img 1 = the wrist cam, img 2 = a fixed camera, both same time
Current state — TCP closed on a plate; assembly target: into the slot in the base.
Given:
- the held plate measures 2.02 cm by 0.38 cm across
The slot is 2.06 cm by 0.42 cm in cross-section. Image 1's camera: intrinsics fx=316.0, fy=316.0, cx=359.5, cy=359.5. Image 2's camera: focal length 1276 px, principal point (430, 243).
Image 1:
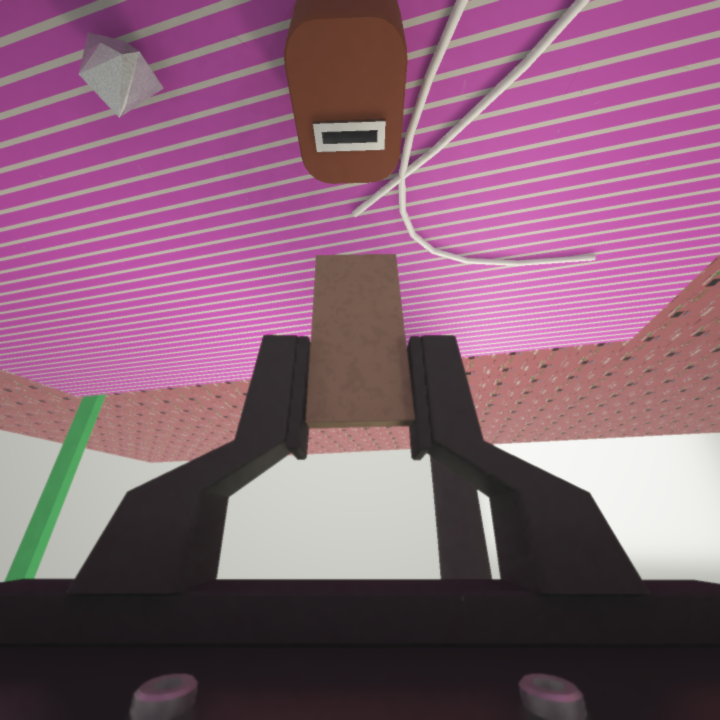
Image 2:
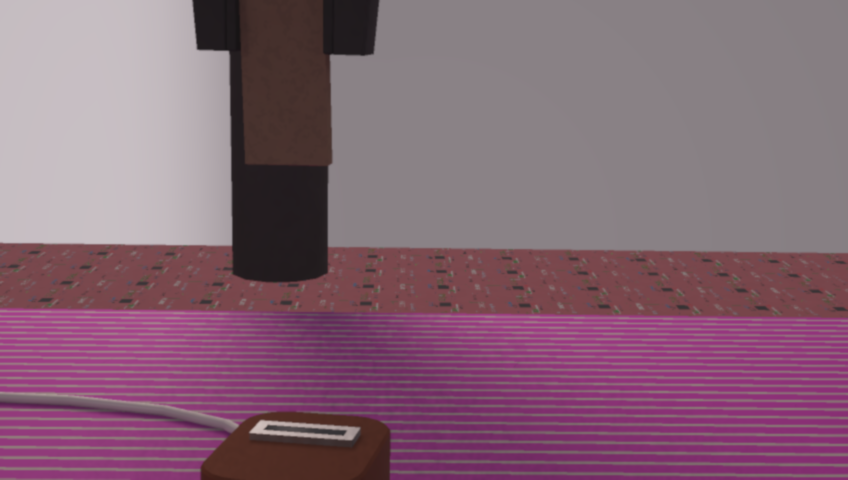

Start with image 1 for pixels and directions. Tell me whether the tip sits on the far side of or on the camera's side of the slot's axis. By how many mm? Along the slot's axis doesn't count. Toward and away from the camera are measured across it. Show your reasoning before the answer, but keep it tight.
Image 1: tip at (356, 259), slot at (349, 137)
Image 2: tip at (288, 164), slot at (305, 430)
Let g be the gap along the axis, d the offset away from image 1's camera, and s the offset to the right in image 1
s ≈ 2.1 mm
In image 1 it looks 25.8 mm out along the axis: 0.46 g + 0.89 d - 0.01 s = 25.8
In image 2 it looks 62.1 mm out along the axis: 0.95 g + 0.31 d + 0.1 s = 62.1
Solving: g = 67.0 mm, d = -5.6 mm
Answer: Camera's side, 5.6 mm
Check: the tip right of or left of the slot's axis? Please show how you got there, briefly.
Tip at (356, 259), slot at (349, 137)
Gap along the axis ≈ 67.2 mm
Pushed straight in, it lands at (355, 120)
Its miss has a component of 5.7 px right
Scale that way ≈ 2.74 px/mm
Offset = 5.7 / 2.74 = 2.1 mm
Answer: Right
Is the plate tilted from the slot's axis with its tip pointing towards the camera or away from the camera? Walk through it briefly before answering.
Tip at (356, 259)
30 mm back along its center line: (358, 361)
If it were straight, that would be at (356, 362)
The difference has a component of 1.8 px towards the camera
At about 2.16 px/mm, that's 1.8 / 2.16 = 0.8 mm
Its rear end leans asin(0.8 / 30) = 2° that way, so its tip points away from the camera
Answer: Away
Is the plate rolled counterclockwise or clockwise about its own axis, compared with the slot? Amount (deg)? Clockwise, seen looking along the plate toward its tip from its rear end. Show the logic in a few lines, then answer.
Across its tip, its midline runs from (316, 260) to (395, 258)
Matched to the slot, that would run from (316, 261) to (395, 258)
So it's rolled about 2° clockwise
Answer: Clockwise, 2 deg
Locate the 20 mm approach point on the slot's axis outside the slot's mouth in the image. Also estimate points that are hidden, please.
(349, 169)
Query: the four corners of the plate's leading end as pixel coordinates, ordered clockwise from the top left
(315, 254), (395, 253), (394, 264), (317, 265)
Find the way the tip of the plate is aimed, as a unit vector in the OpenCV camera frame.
[-0.02, -0.87, 0.49]
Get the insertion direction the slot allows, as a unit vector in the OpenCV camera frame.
[-0.01, -0.89, 0.47]
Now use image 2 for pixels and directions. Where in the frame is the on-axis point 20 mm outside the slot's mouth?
(305, 352)
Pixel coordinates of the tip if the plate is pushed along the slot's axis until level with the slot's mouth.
(290, 436)
